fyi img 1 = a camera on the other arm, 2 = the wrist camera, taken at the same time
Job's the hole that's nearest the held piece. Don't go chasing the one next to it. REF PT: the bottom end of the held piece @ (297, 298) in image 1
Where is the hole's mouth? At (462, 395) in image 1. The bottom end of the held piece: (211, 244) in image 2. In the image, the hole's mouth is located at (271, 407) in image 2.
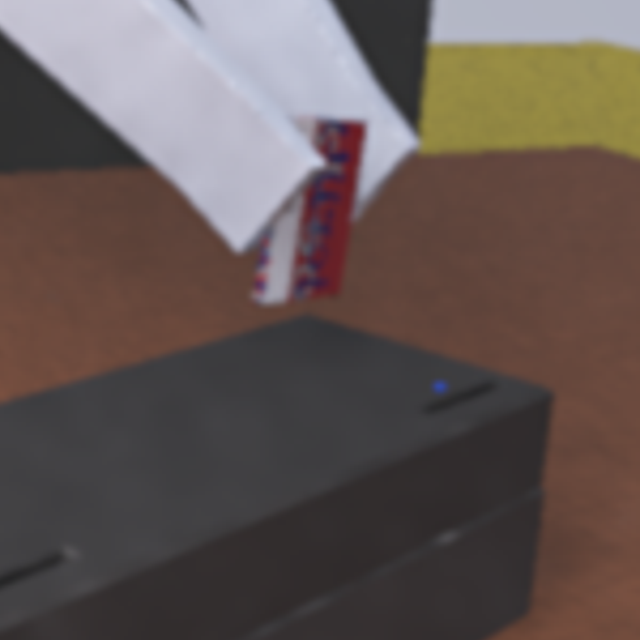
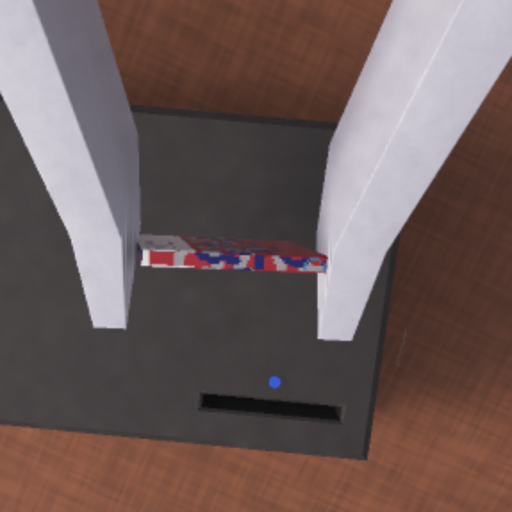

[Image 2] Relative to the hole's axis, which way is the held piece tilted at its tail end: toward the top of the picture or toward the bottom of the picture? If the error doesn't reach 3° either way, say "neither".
neither

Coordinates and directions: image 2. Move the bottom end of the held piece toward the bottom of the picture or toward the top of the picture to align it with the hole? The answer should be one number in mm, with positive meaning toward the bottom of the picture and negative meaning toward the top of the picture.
28.5

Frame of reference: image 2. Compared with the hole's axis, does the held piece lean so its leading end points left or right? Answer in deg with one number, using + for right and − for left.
-7

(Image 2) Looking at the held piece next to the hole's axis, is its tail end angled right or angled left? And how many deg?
Right, 7°

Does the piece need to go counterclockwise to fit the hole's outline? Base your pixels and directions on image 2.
No

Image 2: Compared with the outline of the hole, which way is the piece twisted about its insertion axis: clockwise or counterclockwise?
It's twisted counterclockwise.
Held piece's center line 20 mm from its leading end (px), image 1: (316, 186)
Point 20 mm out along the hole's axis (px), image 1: (475, 284)
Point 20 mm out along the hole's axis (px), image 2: (276, 433)
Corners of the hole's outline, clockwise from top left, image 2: (202, 393), (342, 407), (340, 421), (201, 408)
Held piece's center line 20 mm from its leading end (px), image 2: (225, 254)
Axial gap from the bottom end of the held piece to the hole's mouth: 13.1 mm
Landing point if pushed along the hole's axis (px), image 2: (212, 240)
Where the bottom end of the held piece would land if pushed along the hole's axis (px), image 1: (291, 368)

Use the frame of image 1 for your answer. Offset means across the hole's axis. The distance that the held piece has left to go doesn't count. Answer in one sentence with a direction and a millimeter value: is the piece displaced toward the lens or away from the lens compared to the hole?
It is displaced 4.0 mm away from the lens.
